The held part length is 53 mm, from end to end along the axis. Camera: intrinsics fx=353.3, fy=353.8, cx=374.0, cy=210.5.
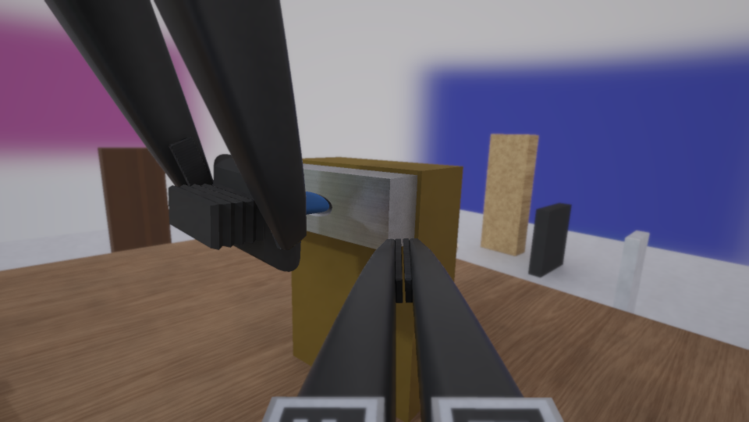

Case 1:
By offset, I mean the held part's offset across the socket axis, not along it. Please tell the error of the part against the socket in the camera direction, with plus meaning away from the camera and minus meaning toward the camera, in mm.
-20.9 mm
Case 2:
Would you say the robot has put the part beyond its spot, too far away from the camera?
No
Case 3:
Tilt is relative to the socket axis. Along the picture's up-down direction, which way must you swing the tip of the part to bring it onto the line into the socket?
Upward
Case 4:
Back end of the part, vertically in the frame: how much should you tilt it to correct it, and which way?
2°, down
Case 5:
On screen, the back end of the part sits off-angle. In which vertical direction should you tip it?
Down
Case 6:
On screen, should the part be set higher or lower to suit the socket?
lower
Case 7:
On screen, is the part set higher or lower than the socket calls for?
higher
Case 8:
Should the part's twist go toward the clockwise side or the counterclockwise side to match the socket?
counterclockwise
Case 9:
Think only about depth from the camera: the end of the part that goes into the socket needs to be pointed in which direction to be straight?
Away from the camera
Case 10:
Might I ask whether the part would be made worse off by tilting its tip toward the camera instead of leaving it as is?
Yes
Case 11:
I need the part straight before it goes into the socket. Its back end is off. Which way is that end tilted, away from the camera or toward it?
Away from the camera.
